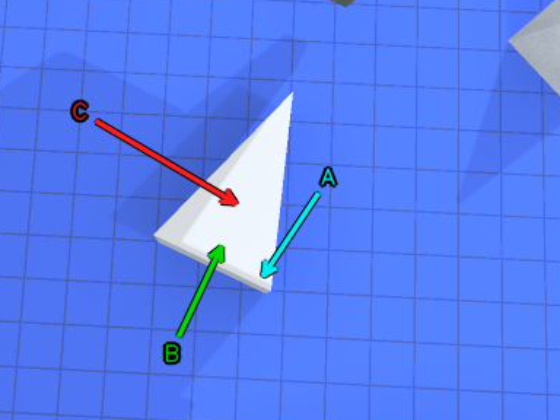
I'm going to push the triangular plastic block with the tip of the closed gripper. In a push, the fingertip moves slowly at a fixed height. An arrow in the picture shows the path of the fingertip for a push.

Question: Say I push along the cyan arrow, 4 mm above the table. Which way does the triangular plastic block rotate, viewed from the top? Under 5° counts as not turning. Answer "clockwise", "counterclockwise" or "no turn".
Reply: clockwise
